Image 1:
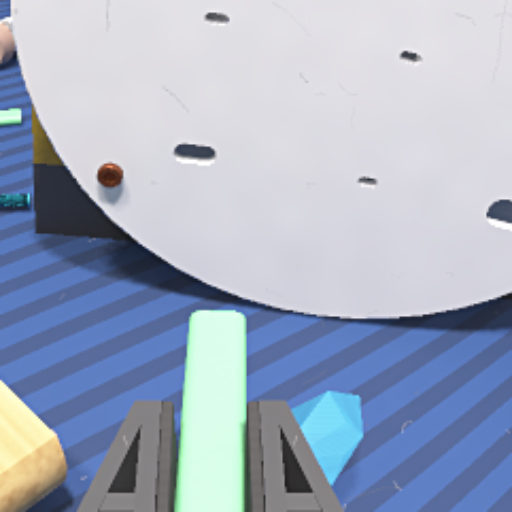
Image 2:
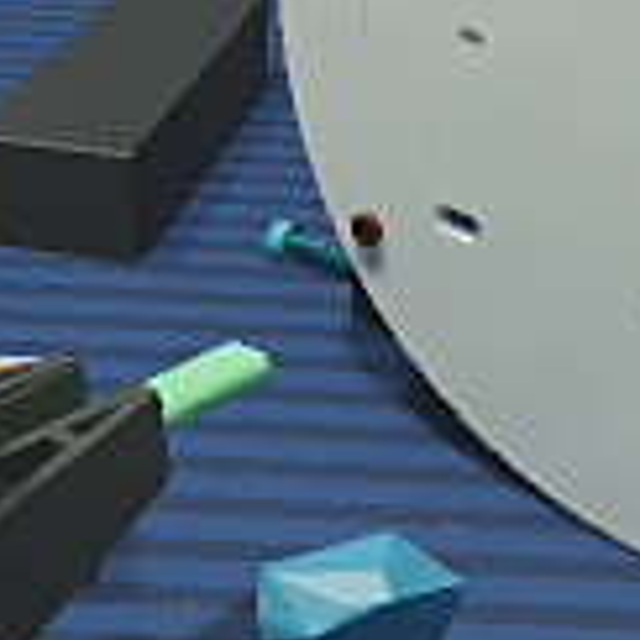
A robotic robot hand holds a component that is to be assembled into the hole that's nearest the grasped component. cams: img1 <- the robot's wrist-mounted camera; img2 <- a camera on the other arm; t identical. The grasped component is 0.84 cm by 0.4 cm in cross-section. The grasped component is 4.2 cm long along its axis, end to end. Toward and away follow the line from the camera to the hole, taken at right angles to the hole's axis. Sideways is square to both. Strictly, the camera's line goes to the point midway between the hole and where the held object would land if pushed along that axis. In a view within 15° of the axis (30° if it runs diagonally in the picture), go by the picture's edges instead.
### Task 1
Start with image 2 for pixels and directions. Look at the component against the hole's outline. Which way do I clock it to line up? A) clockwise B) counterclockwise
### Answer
A
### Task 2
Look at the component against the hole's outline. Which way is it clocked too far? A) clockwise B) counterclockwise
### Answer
B
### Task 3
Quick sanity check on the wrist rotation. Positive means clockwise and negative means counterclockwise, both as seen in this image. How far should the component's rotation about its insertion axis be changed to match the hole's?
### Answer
8.3°
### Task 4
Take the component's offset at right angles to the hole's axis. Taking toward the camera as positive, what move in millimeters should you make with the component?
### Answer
-4 mm
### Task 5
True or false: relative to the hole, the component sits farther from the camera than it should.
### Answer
False
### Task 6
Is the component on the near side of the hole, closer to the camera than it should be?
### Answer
Yes
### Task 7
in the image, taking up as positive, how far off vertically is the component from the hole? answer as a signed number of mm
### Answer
-3 mm
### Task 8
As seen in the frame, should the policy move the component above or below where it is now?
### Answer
Above
